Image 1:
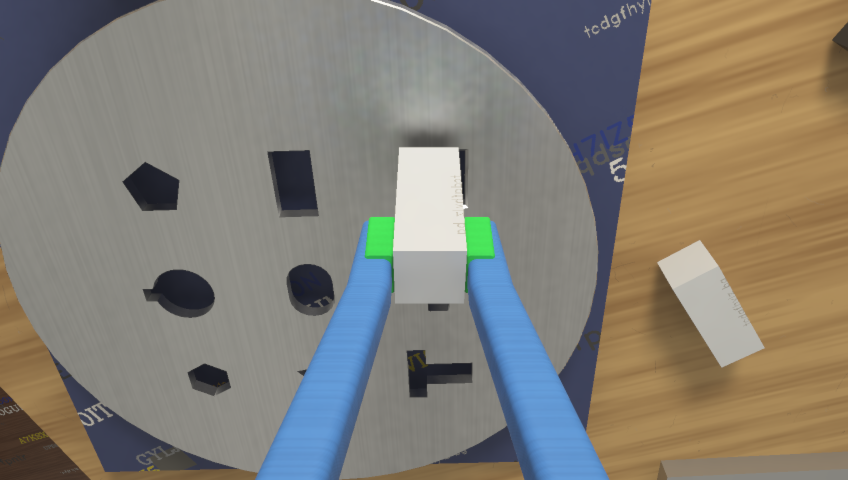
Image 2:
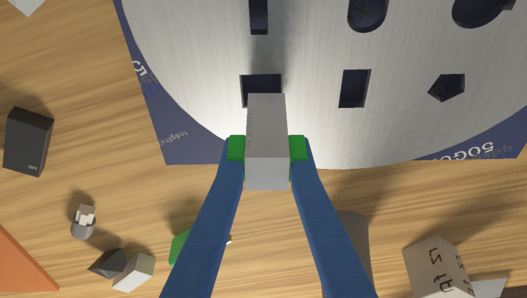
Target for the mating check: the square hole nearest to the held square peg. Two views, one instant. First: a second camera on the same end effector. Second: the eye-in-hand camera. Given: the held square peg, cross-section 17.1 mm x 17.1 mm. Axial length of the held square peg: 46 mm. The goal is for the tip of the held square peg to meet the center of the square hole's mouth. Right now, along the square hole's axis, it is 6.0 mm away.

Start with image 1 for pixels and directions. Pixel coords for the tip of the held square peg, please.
[428, 172]

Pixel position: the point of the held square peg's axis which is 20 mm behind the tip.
[429, 212]

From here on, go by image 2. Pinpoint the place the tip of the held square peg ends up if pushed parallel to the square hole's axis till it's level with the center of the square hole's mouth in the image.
[266, 100]

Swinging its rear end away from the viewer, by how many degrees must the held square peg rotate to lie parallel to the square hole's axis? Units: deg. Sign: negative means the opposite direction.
7

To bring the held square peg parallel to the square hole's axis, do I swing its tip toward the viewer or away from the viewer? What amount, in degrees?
7° toward

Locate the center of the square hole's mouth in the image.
[261, 91]

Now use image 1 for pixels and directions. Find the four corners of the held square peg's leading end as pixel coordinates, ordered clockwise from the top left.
[399, 147], [458, 147], [456, 196], [400, 196]

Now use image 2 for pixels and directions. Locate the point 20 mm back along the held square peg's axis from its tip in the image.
[266, 133]

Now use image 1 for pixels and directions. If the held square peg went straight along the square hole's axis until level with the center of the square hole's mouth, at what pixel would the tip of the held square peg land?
[428, 163]

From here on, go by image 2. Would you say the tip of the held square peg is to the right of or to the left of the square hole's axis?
right

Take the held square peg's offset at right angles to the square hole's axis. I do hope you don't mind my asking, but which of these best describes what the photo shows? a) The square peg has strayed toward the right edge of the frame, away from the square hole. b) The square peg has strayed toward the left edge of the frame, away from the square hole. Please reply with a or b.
a

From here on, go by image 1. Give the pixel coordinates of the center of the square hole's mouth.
[435, 180]

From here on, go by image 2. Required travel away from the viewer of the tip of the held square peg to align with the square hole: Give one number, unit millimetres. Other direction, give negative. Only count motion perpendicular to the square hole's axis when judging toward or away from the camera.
-6

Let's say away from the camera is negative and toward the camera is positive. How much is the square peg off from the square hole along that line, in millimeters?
-6 mm

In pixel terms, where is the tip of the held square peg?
[266, 108]

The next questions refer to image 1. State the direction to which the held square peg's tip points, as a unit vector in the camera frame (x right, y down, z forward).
[0.00, -0.63, 0.78]

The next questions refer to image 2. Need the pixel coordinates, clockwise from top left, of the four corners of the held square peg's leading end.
[248, 93], [284, 93], [283, 123], [249, 123]

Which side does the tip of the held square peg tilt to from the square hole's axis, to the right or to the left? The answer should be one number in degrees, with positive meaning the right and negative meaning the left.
0

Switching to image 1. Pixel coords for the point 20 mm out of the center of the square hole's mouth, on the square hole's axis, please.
[436, 212]

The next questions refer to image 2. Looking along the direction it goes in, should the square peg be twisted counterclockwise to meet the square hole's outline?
Yes.

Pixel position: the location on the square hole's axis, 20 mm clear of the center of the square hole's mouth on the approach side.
[261, 119]

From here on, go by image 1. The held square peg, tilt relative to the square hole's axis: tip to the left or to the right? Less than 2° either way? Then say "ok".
ok

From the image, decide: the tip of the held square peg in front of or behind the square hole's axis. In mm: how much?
6 mm in front
